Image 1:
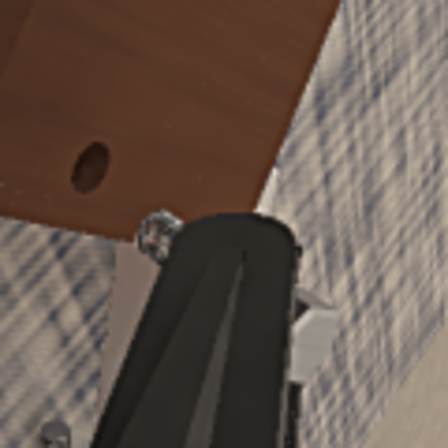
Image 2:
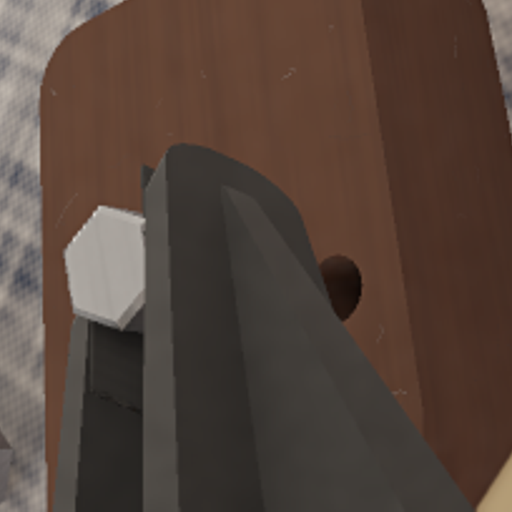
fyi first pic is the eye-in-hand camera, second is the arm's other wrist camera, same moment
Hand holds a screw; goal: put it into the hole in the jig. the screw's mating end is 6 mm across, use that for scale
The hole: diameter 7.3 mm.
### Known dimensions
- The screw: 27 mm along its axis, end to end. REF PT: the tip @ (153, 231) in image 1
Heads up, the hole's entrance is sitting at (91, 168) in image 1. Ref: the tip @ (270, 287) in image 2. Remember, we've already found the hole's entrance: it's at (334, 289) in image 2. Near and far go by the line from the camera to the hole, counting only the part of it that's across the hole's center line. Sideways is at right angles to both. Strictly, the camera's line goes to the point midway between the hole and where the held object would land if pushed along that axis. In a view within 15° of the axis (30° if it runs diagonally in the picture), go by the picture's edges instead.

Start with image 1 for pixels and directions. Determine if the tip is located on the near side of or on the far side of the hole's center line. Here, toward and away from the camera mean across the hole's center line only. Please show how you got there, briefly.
Image 1: tip at (153, 231), hole at (91, 168)
Image 2: tip at (270, 287), hole at (334, 289)
Let g be the gap along the axis, d the offset away from image 1's camera, and s the offset downward in image 1
s ≈ 3.6 mm
In image 1 it looks 10.0 mm out along the axis: 0.82 g + 0.57 d - 0.01 s = 10.0
In image 2 it looks 1.7 mm across the axis (down is positive): -0.92 d - 0.39 s = 1.7
Solving: g = 14.6 mm, d = -3.4 mm
Final answer: Near side

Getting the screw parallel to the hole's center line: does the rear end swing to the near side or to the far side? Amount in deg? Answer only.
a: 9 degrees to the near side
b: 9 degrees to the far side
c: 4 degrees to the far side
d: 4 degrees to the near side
b

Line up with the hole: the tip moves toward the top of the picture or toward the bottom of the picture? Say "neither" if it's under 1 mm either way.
Up

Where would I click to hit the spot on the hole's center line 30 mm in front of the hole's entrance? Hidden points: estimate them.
(283, 260)

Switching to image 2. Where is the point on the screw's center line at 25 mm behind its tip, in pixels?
(117, 267)

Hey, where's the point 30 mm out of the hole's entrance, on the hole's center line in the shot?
(133, 223)

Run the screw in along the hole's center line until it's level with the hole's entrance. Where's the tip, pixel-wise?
(362, 316)

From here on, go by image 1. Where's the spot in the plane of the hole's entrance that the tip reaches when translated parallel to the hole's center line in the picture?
(65, 185)
